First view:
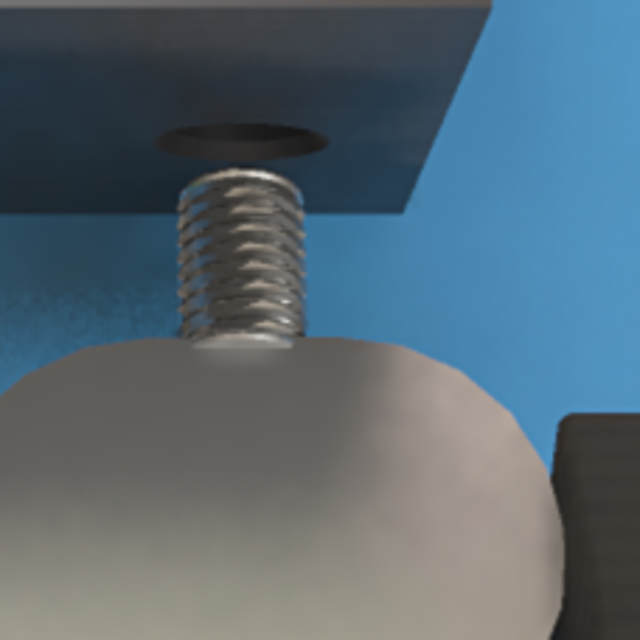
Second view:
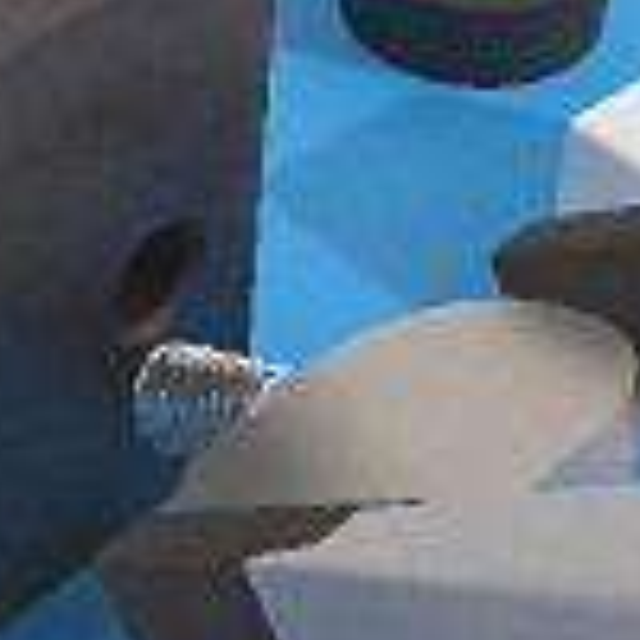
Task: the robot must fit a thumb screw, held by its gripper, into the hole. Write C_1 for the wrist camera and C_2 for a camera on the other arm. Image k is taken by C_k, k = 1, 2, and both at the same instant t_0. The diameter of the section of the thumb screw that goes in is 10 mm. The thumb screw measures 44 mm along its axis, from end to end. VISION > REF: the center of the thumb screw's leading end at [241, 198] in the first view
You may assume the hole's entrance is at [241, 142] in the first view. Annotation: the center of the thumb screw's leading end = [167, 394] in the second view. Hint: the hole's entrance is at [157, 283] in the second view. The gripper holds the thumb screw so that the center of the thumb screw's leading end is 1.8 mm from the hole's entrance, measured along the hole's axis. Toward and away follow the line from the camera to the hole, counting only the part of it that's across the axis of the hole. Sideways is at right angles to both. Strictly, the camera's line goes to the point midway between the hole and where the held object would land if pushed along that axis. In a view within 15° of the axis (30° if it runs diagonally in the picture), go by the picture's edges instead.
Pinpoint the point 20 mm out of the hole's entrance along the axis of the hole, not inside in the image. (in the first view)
[241, 424]
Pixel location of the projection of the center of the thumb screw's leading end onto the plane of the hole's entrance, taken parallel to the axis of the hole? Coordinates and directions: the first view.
[241, 175]
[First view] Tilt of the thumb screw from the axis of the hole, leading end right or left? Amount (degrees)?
0°
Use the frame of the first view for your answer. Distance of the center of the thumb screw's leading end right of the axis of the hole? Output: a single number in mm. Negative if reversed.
0.0
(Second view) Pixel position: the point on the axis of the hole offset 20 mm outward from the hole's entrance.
[333, 393]
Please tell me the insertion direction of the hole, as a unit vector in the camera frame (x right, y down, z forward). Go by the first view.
[0.00, -0.96, 0.27]
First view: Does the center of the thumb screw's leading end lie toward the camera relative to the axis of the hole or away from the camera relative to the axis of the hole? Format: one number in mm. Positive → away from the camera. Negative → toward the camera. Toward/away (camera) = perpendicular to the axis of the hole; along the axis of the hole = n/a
12.2
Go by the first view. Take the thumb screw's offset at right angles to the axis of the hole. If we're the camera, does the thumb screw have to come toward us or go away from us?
toward us
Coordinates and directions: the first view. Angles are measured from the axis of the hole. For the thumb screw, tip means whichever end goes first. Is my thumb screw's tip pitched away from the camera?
Yes.
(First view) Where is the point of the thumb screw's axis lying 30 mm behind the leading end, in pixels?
[244, 571]
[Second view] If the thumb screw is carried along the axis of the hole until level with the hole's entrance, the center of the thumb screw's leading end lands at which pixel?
[152, 384]
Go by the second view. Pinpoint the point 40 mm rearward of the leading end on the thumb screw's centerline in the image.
[521, 487]
